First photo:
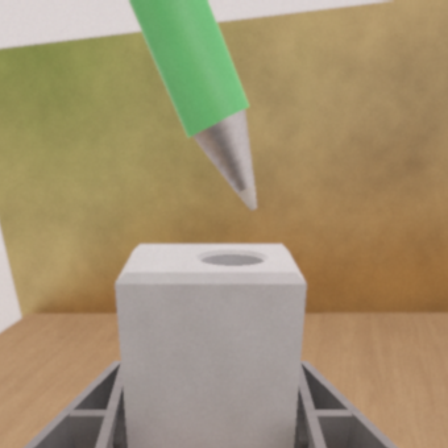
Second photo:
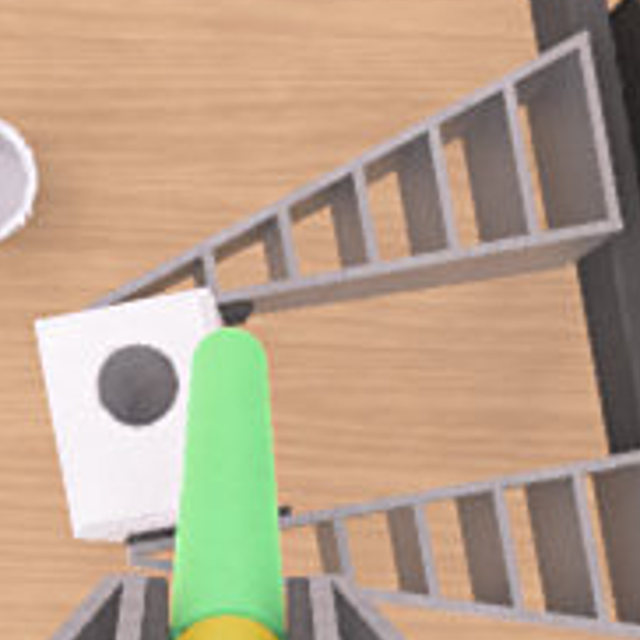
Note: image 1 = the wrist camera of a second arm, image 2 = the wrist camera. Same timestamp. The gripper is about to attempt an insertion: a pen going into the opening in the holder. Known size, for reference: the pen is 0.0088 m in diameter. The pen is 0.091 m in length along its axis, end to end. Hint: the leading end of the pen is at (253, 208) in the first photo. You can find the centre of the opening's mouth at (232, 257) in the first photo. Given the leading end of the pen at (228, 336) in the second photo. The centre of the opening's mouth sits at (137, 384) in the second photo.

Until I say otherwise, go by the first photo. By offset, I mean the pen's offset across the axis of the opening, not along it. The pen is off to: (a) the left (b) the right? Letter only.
b
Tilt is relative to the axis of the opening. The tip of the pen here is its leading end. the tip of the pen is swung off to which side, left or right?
right
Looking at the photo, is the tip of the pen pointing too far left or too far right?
It's pointing too far right.
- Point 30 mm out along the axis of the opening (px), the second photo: (104, 353)
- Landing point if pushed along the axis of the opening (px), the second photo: (232, 347)
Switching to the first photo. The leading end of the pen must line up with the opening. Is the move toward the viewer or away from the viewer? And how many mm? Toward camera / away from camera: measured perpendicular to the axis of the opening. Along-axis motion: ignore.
13 mm away
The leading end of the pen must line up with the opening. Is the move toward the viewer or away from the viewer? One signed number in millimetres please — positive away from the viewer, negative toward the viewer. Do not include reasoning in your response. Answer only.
13
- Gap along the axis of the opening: 10 mm
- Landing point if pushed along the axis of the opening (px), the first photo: (251, 277)
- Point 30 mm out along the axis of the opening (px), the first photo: (235, 44)
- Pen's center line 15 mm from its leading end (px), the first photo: (207, 96)
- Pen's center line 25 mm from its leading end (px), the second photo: (228, 403)
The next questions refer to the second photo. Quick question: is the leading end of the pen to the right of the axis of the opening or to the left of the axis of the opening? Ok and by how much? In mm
12 mm right
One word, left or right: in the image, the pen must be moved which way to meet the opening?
left
